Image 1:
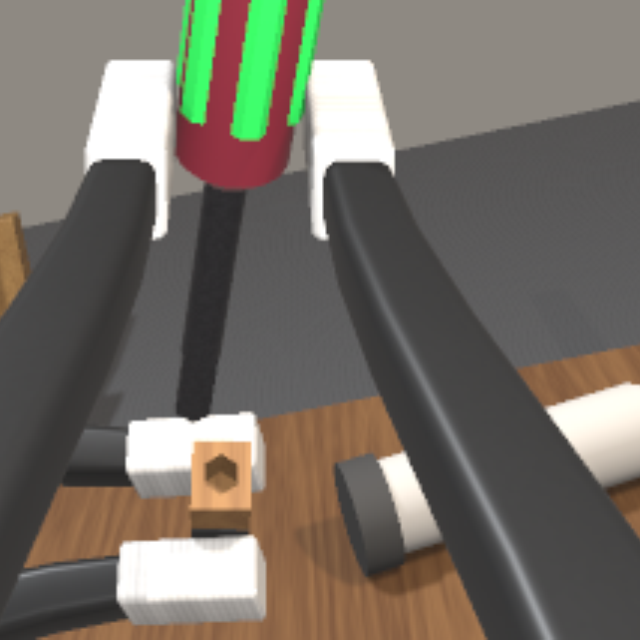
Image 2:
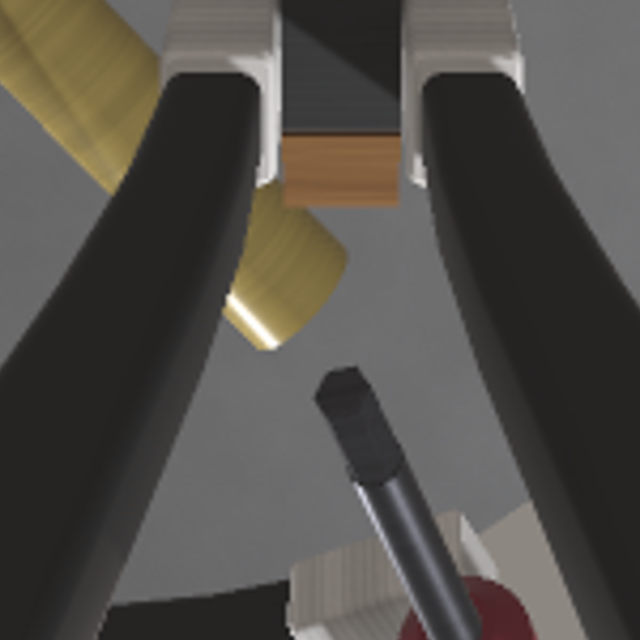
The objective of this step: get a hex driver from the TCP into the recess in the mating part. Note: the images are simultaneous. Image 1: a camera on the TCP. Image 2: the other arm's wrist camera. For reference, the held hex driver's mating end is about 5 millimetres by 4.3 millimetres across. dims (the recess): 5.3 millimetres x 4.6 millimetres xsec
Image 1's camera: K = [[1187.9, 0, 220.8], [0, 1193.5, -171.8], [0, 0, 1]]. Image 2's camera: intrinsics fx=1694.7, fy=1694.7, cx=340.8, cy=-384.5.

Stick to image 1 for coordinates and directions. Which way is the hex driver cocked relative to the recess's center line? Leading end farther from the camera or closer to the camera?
closer
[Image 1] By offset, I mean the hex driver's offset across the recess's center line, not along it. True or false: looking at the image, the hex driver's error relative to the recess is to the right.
False
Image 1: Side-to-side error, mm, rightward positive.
-4 mm
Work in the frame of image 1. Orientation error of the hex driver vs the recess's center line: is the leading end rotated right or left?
left
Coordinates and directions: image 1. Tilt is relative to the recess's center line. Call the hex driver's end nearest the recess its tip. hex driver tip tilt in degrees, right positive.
-6
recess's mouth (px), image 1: [221, 474]
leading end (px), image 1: [192, 408]
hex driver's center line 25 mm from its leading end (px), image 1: [215, 256]
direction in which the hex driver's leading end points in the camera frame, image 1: [-0.12, 0.91, 0.40]
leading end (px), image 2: [340, 389]
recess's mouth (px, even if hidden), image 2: [341, 168]
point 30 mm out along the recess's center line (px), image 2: [341, 435]
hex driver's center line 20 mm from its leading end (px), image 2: [405, 525]
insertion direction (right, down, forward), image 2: [0.00, -0.91, -0.42]
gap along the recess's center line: 20 mm
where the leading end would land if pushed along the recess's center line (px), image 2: [340, 204]
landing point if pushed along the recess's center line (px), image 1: [192, 473]
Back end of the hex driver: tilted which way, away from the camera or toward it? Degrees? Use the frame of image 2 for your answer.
Away from the camera, 6°
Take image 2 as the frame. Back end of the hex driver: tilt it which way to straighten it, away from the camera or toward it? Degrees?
Toward the camera, 6°
